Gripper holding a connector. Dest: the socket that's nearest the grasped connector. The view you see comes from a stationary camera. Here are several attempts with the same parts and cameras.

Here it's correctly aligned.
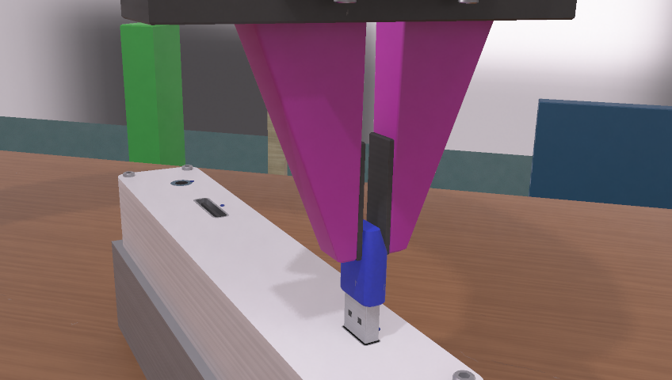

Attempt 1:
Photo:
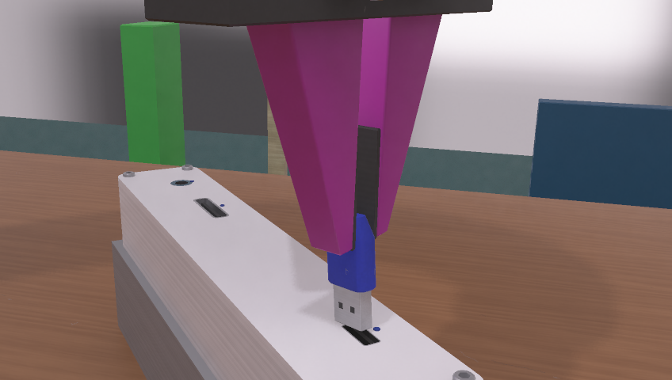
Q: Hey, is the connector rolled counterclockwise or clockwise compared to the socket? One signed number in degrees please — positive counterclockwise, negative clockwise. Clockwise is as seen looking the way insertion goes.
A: 10
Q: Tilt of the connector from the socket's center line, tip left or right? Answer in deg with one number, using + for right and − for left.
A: 4
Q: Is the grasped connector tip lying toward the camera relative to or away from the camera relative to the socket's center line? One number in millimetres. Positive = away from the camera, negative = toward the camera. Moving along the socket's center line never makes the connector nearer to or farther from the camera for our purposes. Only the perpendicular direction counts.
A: 4
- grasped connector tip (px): [353, 324]
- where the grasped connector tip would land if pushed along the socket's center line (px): [353, 327]
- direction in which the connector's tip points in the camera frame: [0.04, 0.98, 0.19]

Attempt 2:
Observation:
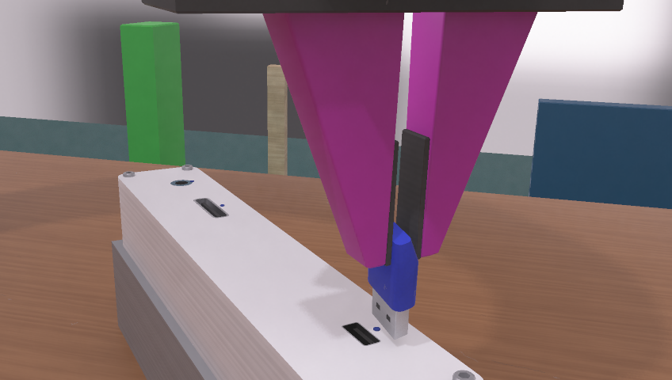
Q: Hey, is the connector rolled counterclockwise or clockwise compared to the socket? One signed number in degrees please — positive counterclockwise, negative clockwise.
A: 0
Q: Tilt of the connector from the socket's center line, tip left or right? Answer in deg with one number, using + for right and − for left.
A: 0
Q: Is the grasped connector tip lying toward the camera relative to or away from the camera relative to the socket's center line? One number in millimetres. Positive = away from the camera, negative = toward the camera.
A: -2
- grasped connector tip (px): [389, 323]
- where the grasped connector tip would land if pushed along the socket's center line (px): [388, 338]
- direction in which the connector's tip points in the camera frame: [0.01, 0.82, 0.57]

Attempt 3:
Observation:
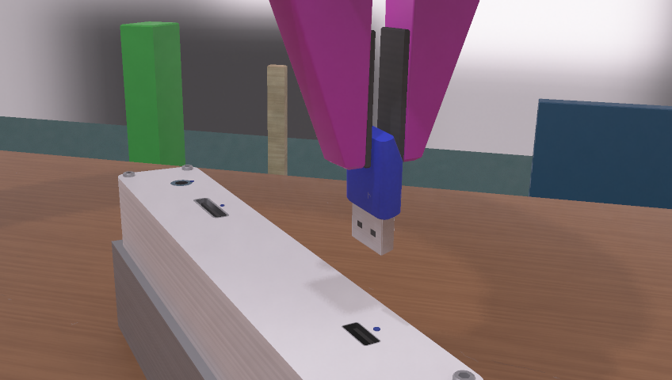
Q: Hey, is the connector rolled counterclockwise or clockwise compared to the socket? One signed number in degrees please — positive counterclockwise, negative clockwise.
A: 10
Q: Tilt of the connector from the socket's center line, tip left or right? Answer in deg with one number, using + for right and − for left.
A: 1
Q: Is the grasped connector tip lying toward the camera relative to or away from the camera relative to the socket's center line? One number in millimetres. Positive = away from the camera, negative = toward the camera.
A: -4
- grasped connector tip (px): [372, 243]
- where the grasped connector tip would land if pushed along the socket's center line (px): [368, 340]
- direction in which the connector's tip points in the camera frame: [0.01, 0.86, 0.51]

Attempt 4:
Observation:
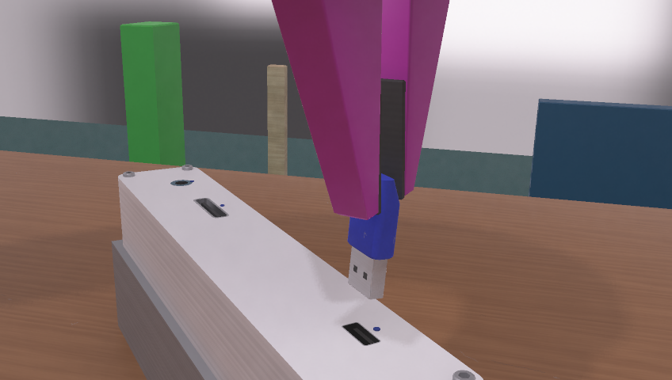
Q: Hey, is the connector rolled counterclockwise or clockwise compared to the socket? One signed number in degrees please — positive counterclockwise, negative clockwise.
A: -1
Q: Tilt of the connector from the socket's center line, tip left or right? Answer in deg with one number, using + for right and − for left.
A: -4
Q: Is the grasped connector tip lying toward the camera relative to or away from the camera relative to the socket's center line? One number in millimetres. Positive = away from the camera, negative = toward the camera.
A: -3
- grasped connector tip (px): [365, 290]
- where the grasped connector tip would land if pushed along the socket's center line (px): [363, 338]
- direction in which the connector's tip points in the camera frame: [-0.10, 0.96, 0.25]

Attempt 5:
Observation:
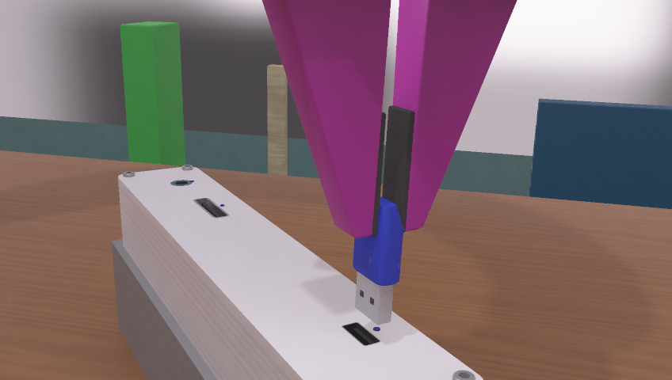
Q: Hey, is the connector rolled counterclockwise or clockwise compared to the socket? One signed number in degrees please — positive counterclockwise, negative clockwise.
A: 0
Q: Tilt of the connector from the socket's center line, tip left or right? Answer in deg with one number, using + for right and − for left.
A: -2
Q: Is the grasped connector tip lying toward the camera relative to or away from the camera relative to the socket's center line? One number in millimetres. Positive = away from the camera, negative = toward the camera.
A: -4
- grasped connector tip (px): [372, 314]
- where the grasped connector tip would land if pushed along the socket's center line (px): [371, 341]
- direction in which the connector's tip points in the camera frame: [-0.05, 0.96, 0.27]

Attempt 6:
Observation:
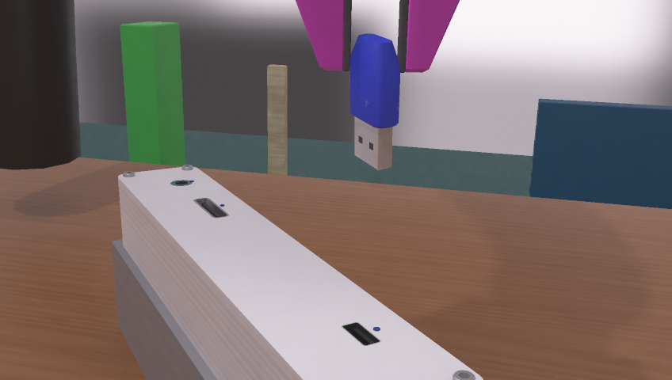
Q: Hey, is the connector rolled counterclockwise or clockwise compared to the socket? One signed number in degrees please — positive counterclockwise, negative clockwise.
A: 0
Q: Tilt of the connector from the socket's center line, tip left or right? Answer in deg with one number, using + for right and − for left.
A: 1
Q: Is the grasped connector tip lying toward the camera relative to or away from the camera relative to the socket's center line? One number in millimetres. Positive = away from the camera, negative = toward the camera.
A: 1
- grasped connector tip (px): [372, 161]
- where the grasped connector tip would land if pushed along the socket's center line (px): [366, 331]
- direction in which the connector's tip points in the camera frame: [0.01, 0.90, 0.43]

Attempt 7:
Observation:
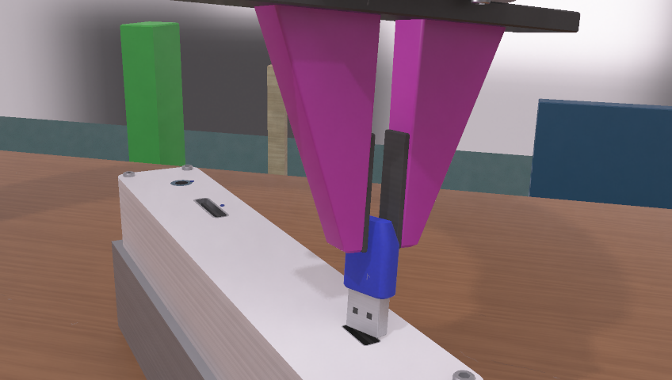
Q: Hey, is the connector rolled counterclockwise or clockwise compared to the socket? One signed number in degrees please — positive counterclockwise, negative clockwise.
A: 17
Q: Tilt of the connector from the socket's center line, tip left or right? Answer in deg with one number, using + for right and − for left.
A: -2
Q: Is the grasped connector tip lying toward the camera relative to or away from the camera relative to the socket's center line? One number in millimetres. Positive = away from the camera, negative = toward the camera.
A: 1
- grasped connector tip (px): [366, 330]
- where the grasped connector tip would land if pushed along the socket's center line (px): [366, 332]
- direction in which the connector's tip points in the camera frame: [-0.06, 0.98, 0.19]
